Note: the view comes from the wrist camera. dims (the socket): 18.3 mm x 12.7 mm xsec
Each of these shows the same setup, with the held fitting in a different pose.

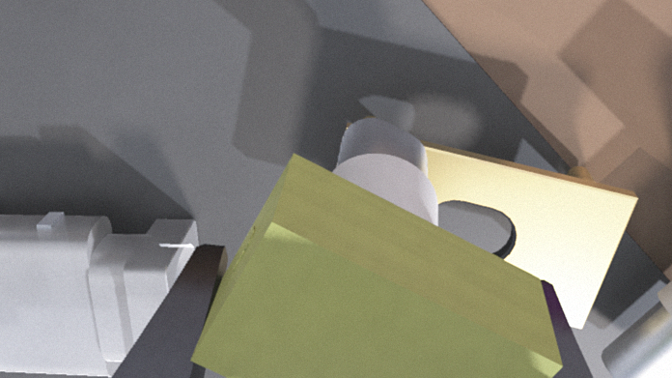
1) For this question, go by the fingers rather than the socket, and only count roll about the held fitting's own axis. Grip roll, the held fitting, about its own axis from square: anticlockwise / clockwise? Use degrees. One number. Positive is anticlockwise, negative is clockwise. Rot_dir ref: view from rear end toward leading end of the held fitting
-25
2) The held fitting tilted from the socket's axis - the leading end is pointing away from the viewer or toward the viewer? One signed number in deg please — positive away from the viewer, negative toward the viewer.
-6
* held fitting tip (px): (384, 149)
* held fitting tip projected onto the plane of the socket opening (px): (384, 147)
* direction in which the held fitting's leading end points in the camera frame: [0.13, -0.43, 0.90]

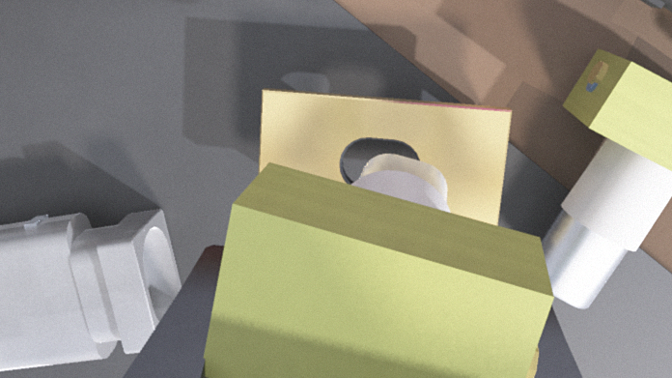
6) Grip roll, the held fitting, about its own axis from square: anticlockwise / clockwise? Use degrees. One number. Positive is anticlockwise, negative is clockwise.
-9
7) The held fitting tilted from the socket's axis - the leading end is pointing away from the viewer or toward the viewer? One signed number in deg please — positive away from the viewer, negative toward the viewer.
-2
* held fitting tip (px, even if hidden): (403, 184)
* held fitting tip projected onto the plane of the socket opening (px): (402, 149)
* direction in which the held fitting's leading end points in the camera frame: [0.21, -0.24, 0.95]

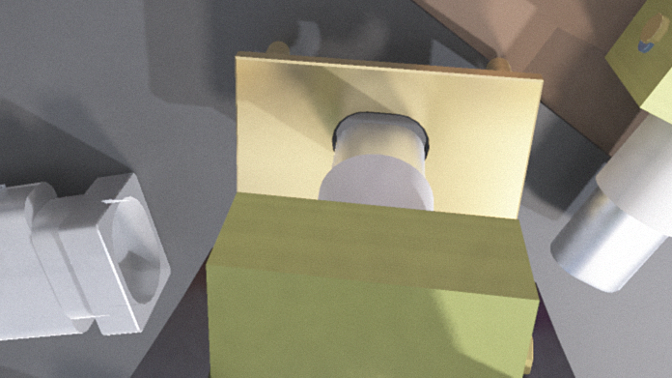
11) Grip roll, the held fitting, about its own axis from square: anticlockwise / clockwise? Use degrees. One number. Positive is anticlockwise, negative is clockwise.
0
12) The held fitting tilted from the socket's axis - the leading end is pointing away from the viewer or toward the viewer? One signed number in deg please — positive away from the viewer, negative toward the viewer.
0
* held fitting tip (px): (379, 149)
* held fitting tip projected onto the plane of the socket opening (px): (380, 144)
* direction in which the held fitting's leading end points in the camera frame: [0.13, -0.43, 0.90]

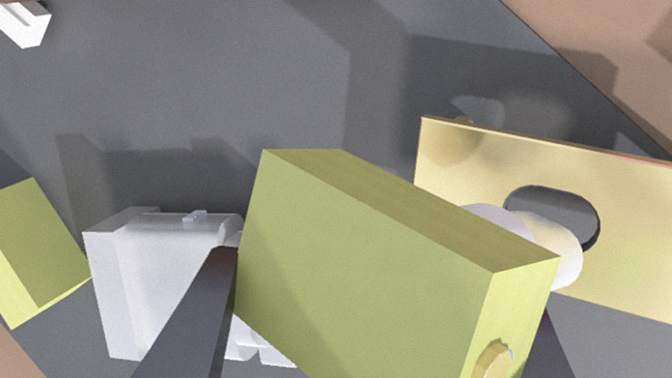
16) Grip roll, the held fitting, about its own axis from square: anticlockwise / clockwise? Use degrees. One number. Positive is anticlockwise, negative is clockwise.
-13
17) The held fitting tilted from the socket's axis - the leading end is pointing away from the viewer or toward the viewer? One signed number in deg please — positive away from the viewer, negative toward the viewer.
8
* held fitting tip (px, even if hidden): (539, 247)
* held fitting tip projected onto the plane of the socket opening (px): (549, 219)
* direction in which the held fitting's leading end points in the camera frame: [0.70, 0.03, 0.72]
